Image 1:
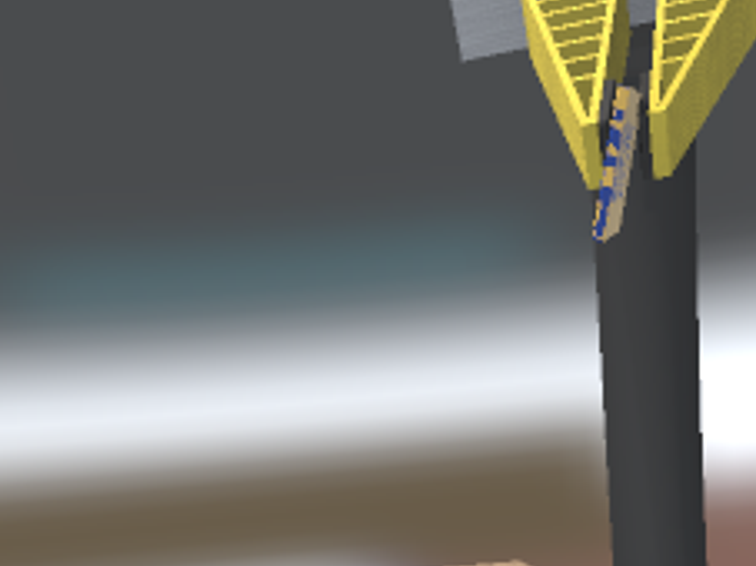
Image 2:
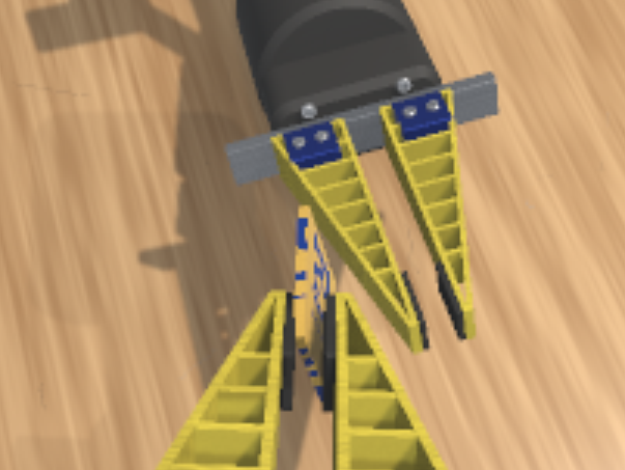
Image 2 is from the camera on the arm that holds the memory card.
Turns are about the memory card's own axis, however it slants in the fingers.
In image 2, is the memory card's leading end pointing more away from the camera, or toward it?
away

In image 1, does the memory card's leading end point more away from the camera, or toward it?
toward

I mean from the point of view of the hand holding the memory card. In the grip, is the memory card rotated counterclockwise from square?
yes
